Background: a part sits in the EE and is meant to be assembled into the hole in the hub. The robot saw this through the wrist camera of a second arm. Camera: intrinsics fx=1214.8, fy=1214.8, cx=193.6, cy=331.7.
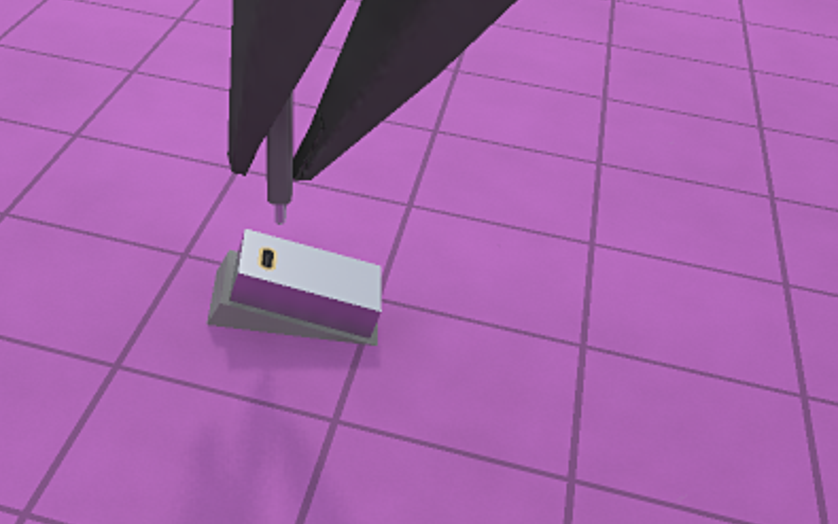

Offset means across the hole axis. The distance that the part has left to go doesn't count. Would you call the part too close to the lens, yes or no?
No
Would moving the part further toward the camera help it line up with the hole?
Yes
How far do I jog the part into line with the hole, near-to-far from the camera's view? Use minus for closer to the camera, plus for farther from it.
-1.5 mm
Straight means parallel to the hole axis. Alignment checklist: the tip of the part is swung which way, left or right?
right
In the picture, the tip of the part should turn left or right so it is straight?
left
